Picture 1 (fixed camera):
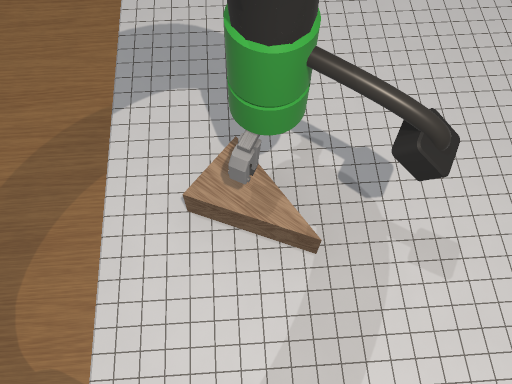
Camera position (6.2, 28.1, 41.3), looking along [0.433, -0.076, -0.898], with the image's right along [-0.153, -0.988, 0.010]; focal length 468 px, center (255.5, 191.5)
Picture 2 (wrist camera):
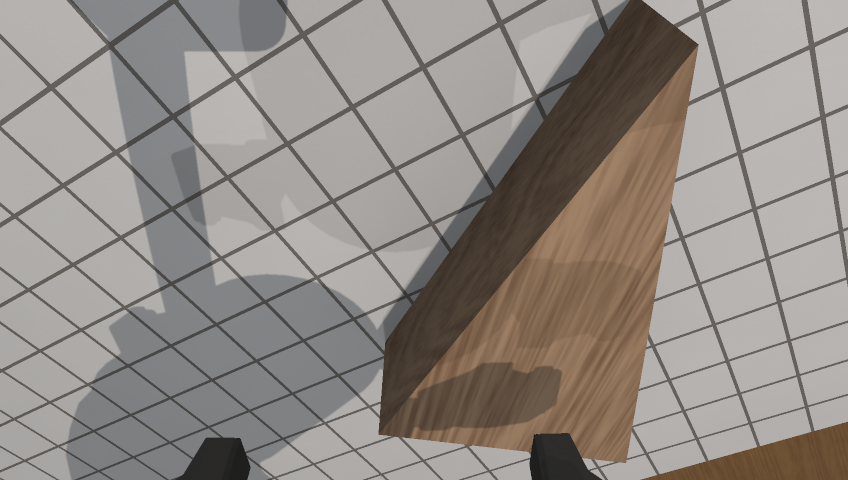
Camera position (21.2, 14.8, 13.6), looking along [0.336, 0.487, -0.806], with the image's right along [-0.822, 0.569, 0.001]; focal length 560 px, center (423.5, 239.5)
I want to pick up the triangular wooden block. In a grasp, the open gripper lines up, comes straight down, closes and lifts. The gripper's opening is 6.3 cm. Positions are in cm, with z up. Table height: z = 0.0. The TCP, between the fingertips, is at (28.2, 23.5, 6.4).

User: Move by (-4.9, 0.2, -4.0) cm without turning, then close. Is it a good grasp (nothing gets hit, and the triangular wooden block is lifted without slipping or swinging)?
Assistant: Yes
